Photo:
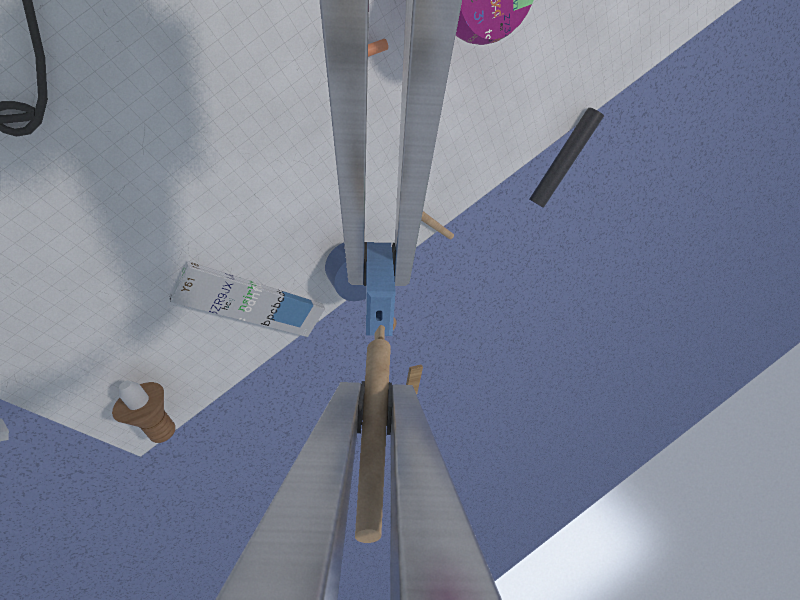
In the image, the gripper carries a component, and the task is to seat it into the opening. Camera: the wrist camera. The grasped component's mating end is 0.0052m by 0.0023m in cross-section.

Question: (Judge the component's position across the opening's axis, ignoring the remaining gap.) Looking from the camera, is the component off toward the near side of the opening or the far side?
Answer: Near side

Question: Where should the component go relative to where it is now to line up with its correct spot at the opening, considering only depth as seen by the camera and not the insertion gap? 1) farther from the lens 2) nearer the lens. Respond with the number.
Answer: 1

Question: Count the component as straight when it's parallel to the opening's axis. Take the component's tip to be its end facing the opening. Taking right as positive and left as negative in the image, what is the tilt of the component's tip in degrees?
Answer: 3°

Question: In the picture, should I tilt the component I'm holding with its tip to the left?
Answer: Yes

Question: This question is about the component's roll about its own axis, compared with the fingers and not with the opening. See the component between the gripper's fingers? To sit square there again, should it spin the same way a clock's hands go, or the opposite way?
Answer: It should spin the opposite way to a clock's hands, by 24°.

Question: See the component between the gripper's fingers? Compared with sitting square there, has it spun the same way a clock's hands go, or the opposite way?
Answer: It has spun the same way as a clock's hands, by 24°.

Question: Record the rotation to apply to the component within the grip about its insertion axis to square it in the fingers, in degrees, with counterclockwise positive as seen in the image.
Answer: +24°

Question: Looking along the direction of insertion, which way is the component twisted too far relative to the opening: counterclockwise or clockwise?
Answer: clockwise

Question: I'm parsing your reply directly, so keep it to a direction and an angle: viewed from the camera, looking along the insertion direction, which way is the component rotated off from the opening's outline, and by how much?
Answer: clockwise 24°
